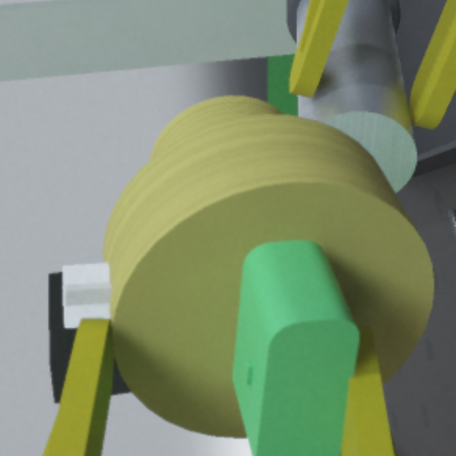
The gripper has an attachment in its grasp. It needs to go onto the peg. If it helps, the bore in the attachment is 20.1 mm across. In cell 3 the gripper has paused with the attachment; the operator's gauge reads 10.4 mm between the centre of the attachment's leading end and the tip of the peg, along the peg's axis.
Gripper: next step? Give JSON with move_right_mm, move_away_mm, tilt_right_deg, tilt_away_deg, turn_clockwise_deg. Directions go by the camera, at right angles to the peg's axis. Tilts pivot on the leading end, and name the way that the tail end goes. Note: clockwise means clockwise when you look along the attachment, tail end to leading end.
{"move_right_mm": 21.3, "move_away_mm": 7.9, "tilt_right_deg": -14, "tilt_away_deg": 4, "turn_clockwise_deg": 0}
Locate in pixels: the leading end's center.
(225, 161)
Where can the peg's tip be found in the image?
(357, 159)
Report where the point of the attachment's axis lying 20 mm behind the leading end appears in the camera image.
(252, 241)
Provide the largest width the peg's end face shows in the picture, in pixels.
118
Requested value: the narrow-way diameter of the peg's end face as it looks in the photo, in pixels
93
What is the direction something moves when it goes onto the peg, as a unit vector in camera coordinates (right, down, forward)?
[0.04, -0.52, 0.85]
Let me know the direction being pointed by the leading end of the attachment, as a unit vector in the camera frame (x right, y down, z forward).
[-0.20, -0.45, 0.87]
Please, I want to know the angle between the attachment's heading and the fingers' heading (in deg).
12
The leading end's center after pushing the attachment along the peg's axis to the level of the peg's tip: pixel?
(228, 122)
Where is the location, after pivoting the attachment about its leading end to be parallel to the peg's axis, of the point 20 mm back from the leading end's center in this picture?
(217, 251)
